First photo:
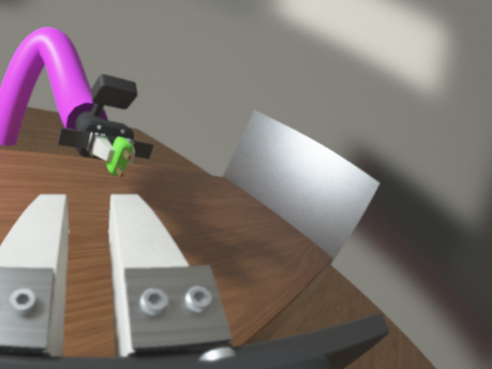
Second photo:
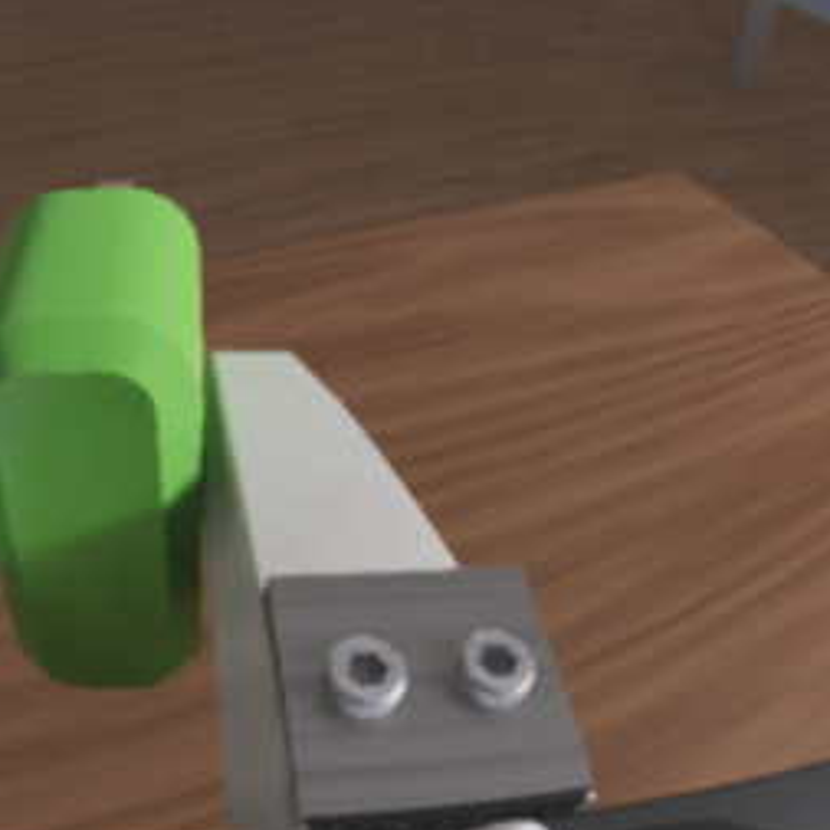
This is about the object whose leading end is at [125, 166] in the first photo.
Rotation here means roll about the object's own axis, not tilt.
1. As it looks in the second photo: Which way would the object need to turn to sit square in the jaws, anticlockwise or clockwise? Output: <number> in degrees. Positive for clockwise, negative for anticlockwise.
5
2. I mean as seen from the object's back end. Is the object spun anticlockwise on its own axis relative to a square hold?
yes
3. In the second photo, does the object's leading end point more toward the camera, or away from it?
away
